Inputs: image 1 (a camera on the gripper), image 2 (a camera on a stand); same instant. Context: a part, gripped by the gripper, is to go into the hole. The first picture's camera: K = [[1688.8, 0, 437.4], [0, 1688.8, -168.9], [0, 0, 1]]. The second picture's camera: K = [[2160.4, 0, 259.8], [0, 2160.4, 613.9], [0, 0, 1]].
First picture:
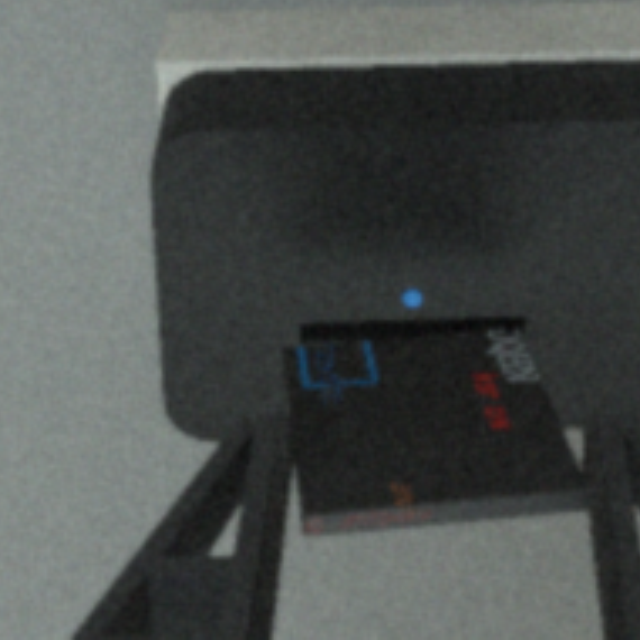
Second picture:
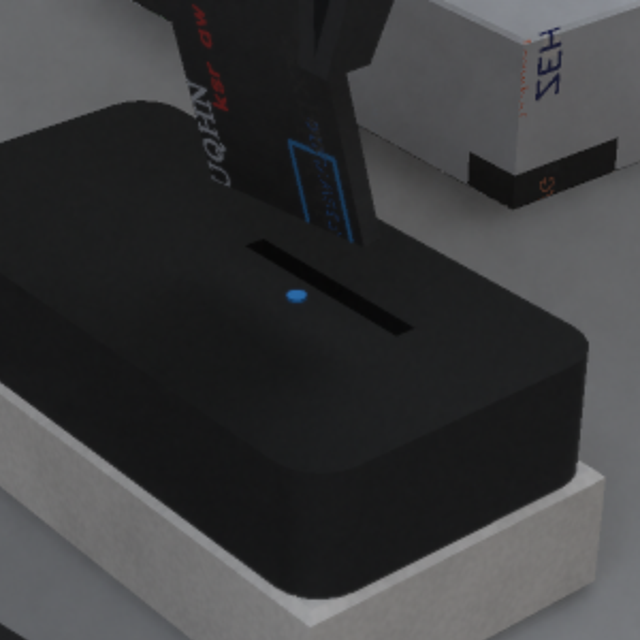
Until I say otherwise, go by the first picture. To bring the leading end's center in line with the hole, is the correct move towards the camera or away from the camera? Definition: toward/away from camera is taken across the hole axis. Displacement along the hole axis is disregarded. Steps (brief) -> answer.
The first picture: leading end at (401, 347), hole at (412, 329)
The second picture: leading end at (293, 208), hole at (327, 285)
Let g be the gap along the axis, d the offset away from the first picture's camera, and s the offset to the right in the first picture
s ≈ -1.3 mm
In the first picture it looks 1.7 mm out along the axis: 0.57 g + 0.82 d = 1.7
In the second picture it looks 7.5 mm out along the axis: 0.87 g + 0.33 d + 0.36 s = 7.5
Solving: g = 11.4 mm, d = -5.8 mm
Answer: Away

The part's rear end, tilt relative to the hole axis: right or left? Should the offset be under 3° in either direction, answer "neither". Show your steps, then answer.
Leading end at (401, 347)
30 mm back along its center line: (444, 501)
If it were straight, that would be at (413, 563)
The difference has a component of 34.4 px right
At about 11.93 px/mm, that's 34.4 / 11.93 = 2.9 mm
Its rear end leans asin(2.9 / 30) = 6° that way, so its leading end points left
Answer: Right

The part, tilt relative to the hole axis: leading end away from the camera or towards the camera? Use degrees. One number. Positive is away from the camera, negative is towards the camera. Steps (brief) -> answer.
If it were straight, the part would be seen about 36° from end-on
It's seen about 25° from end-on
Its rear end leans 36 - 25 = 11° towards the camera, so its leading end points away from the camera
Answer: 11
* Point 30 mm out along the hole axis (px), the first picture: (426, 524)
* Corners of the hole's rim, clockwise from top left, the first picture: (299, 322), (524, 315), (524, 335), (299, 342)
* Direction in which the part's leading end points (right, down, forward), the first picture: [-0.14, -0.13, 0.98]
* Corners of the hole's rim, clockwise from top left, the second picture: (244, 245), (263, 238), (415, 328), (396, 336)
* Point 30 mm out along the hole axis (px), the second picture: (330, 6)
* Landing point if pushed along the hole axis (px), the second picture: (293, 309)
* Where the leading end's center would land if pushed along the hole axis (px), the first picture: (397, 283)
